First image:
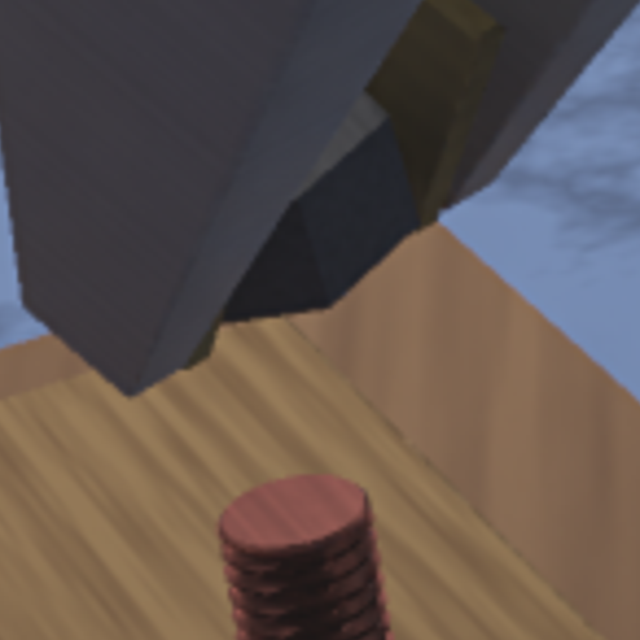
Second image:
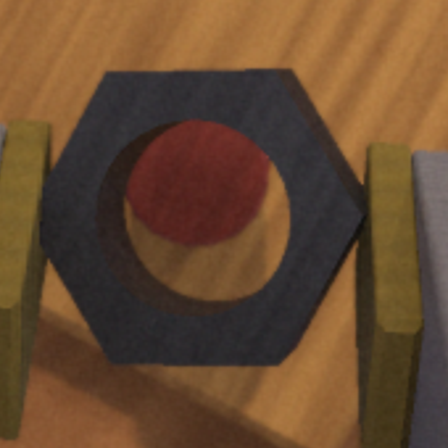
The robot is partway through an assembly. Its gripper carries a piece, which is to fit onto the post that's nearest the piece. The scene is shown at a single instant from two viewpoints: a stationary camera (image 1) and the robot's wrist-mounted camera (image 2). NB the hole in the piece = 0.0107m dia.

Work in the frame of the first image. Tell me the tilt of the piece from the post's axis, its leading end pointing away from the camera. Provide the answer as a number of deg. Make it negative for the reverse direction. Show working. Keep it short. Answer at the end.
Leading end at [276, 249]
10 mm back along its center line: [235, 117]
If it were straight, that would be at [252, 106]
The difference has a component of 6.5 px toward the camera
At about 6.45 px/mm, that's 6.5 / 6.45 = 1.0 mm
Its back end leans asin(1.0 / 10) = 6° that way, so its leading end points away from the camera
Answer: 6
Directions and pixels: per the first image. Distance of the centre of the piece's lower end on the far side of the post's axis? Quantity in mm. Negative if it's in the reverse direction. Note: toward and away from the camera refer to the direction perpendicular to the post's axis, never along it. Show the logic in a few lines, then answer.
Leading end at [276, 249], post at [293, 509]
Gap along the axis ≈ 18.4 mm
Pushed straight on, it lands at [318, 503]
Its miss has a component of 1.6 px away from the camera
Scale that way ≈ 7.46 px/mm
Offset = 1.6 / 7.46 = 0.2 mm
Answer: 0.2
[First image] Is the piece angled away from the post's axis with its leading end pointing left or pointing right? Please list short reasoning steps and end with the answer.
Leading end at [276, 249]
10 mm back along its center line: [235, 117]
If it were straight, that would be at [252, 106]
The difference has a component of 18.7 px left
At about 16.69 px/mm, that's 18.7 / 16.69 = 1.1 mm
Its back end leans asin(1.1 / 10) = 6° that way, so its leading end points right
Answer: Right
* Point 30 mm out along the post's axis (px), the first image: [221, 89]
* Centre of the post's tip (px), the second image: [195, 174]
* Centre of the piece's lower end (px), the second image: [215, 208]
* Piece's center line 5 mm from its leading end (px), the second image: [202, 214]
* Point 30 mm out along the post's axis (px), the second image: [191, 205]
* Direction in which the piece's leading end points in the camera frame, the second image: [0.15, -0.05, 0.99]
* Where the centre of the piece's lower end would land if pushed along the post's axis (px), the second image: [215, 189]
